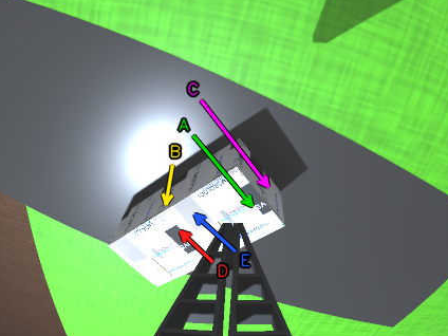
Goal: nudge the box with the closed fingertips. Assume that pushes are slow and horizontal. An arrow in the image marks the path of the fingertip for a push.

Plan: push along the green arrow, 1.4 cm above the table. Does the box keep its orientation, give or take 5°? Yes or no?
No
